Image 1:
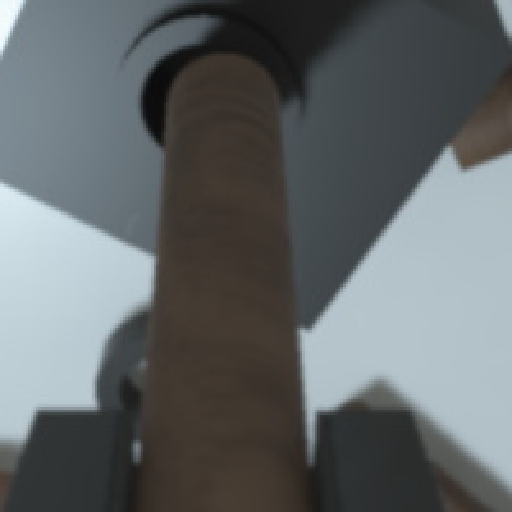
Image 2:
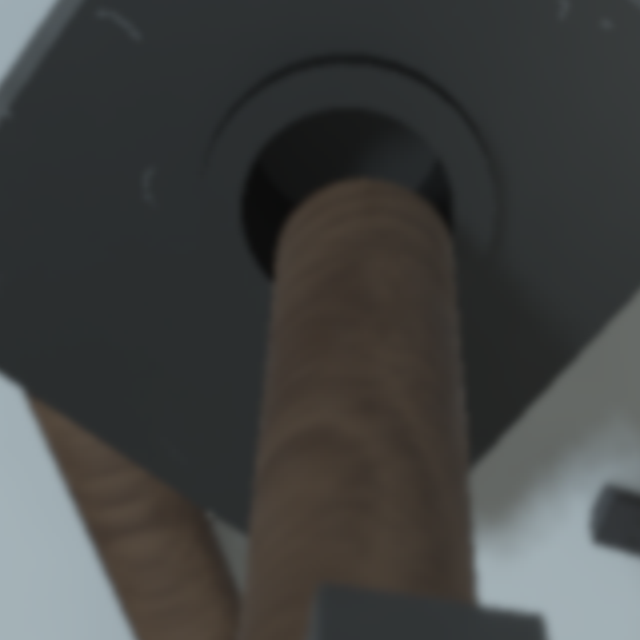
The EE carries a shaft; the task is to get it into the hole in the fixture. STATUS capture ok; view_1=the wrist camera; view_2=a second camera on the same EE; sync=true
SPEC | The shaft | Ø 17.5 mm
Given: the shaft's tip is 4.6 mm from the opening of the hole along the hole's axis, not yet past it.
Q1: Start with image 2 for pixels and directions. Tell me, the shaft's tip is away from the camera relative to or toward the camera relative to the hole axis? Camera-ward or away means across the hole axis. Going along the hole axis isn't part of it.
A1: away
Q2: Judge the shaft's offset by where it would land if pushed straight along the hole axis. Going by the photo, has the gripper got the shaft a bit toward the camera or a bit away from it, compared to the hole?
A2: A bit away from the camera, 3.4 mm.
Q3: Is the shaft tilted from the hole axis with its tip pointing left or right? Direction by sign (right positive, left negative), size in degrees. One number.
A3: 1
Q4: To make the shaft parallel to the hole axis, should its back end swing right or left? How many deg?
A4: 1° right
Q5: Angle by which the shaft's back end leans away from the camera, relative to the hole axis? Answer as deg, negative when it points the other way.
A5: 3
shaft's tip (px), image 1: (224, 106)
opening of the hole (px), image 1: (206, 107)
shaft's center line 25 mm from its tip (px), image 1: (224, 184)
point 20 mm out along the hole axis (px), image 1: (197, 165)
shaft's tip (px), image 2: (365, 262)
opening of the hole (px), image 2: (347, 213)
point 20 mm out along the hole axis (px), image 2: (347, 290)
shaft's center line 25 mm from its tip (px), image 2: (363, 383)
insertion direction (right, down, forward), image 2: [-0.01, -0.56, 0.83]
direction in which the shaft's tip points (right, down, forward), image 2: [0.00, -0.61, 0.80]
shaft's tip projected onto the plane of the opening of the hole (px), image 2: (365, 245)
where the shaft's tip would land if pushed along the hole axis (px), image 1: (225, 94)
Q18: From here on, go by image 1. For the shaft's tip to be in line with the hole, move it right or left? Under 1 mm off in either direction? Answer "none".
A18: left
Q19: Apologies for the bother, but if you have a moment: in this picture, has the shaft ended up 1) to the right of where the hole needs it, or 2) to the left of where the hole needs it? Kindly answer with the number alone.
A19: 1
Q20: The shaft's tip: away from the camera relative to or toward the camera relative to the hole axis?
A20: toward
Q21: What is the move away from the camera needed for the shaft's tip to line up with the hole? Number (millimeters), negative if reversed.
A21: 2.7
